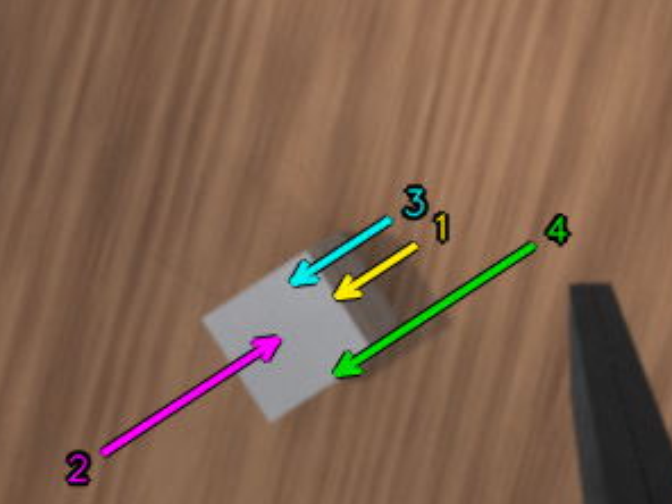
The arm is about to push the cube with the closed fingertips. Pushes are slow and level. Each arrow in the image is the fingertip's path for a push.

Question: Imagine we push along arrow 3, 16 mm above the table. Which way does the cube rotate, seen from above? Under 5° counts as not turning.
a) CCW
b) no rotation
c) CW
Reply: a
